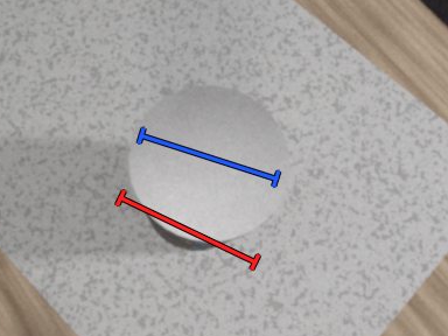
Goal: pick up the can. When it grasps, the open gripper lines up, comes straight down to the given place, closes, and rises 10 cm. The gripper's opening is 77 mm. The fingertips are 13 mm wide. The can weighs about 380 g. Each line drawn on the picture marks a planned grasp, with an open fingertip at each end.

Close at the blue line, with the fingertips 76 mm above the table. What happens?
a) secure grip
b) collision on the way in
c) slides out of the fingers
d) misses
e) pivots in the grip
a
